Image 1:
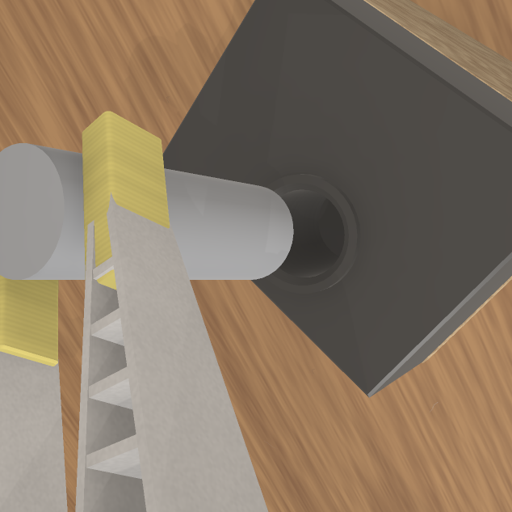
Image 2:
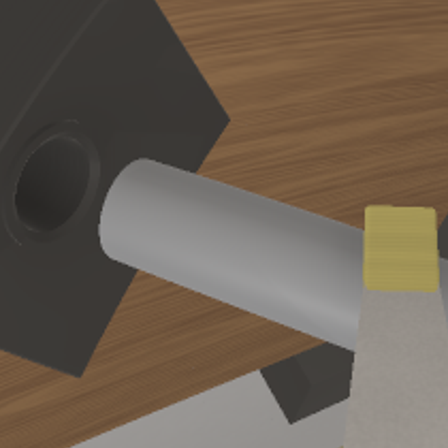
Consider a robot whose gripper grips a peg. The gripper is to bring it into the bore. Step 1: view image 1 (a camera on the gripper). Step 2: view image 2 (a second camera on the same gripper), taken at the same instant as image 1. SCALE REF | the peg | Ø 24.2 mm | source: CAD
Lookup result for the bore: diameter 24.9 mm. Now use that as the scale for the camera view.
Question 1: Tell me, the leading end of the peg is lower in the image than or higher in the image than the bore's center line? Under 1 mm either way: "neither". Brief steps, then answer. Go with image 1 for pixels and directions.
Tip at (250, 232), bore at (298, 234)
Gap along the axis ≈ 23.4 mm
Pushed straight in, it lands at (293, 224)
Its miss has a component of 10.9 px up in the image
Scale that way ≈ 3.57 px/mm
Offset = 10.9 / 3.57 = 3.1 mm
Final answer: higher

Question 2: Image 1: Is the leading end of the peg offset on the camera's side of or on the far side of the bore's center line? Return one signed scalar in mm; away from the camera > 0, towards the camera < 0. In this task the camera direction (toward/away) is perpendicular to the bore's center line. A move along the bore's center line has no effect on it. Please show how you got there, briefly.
Image 1: tip at (250, 232), bore at (298, 234)
Image 2: tip at (131, 209), bore at (58, 187)
Let g be the gap along the axis, d the offset away from image 1's camera, and s the offset downward in image 1
s ≈ -3.1 mm
In image 1 it looks 11.6 mm out along the axis: 0.46 g + 0.89 d + 0.01 s = 11.6
In image 2 it looks 17.8 mm out along the axis: 0.71 g - 0.48 d - 0.51 s = 17.8
Solving: g = 23.5 mm, d = 0.9 mm
Final answer: 0.9

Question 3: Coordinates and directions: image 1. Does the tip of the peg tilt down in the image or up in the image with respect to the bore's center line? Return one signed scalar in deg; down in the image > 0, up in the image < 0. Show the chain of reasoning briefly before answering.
Tip at (250, 232)
50 mm back along its center line: (122, 221)
If it were straight, that would be at (125, 256)
The difference has a component of 35.1 px up in the image
At about 4.85 px/mm, that's 35.1 / 4.85 = 7.2 mm
Its rear end leans asin(7.2 / 50) = 8° that way, so its tip points down in the image
Final answer: 8
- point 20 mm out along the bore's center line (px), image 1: (262, 242)
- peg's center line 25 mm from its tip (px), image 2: (223, 241)
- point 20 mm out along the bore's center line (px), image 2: (112, 213)
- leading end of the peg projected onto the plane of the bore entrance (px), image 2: (67, 179)

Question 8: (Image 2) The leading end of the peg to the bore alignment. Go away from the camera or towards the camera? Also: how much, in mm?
1.6 mm towards

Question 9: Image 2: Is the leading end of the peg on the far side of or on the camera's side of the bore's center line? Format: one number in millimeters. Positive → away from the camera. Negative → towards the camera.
1.6

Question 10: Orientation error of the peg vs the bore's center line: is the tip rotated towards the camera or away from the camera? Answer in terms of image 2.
towards

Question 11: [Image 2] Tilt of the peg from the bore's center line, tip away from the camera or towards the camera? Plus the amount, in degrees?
7 deg towards
